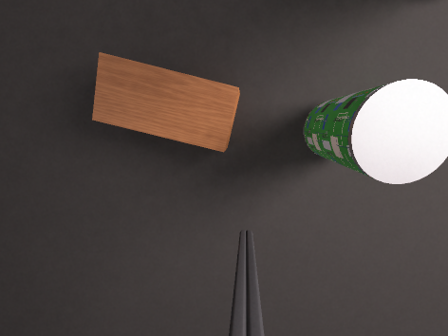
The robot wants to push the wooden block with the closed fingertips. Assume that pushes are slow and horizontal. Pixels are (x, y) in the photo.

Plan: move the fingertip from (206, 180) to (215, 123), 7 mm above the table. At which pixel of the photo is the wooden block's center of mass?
(171, 105)

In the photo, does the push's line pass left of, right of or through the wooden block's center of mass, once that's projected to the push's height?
Right of it

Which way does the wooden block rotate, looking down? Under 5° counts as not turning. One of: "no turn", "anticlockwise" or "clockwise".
anticlockwise
